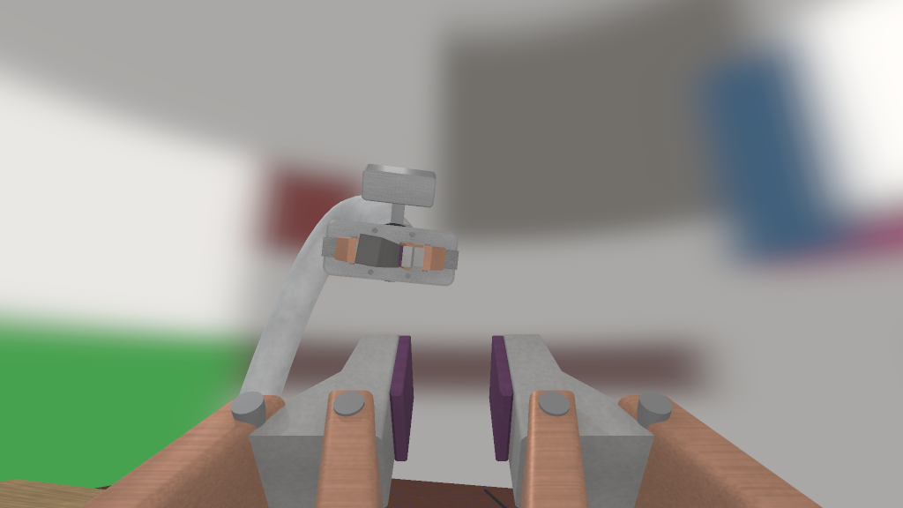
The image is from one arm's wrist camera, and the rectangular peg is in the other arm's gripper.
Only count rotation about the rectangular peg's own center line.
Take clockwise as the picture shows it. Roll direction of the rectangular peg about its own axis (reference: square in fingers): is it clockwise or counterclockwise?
Clockwise
